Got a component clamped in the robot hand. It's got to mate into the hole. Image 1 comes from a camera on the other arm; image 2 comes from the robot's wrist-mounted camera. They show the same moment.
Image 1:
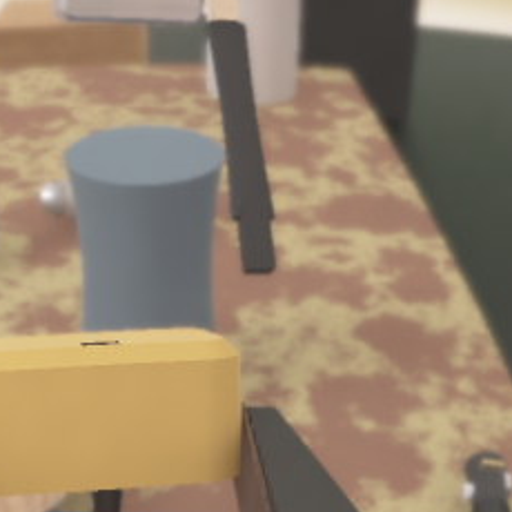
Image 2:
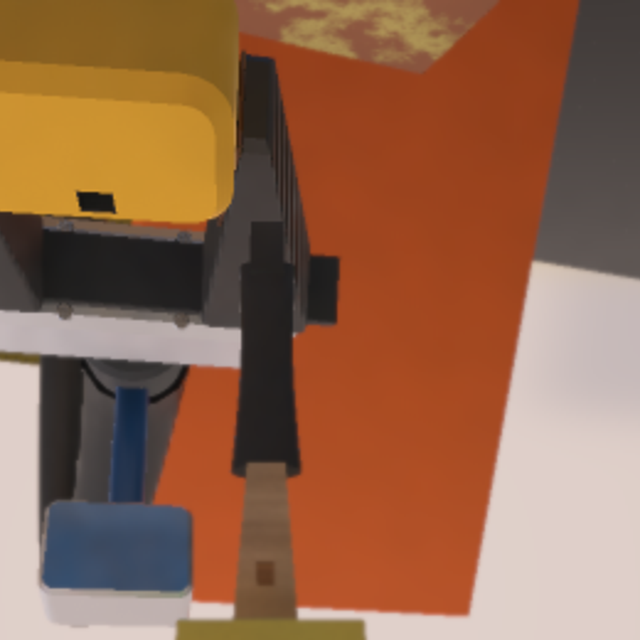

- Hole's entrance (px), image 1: [100, 343]
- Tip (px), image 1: [259, 271]
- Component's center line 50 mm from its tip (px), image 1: [223, 11]
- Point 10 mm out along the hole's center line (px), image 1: [97, 274]
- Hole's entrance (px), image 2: [96, 202]
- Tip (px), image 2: [267, 232]
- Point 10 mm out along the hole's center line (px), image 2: [90, 258]
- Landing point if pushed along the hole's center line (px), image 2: [269, 176]
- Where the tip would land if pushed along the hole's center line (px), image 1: [261, 331]
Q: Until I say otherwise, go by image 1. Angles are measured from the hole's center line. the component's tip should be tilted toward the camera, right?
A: no
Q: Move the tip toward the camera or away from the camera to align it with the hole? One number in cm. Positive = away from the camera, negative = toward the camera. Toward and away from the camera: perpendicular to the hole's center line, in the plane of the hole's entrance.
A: -1.24
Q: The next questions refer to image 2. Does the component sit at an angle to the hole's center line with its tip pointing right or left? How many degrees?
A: Right, 2°
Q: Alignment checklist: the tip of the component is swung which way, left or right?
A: right
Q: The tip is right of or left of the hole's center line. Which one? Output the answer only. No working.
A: Right
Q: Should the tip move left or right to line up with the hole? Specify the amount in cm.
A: Left, 2.53 cm
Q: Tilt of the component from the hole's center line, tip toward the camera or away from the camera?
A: Away
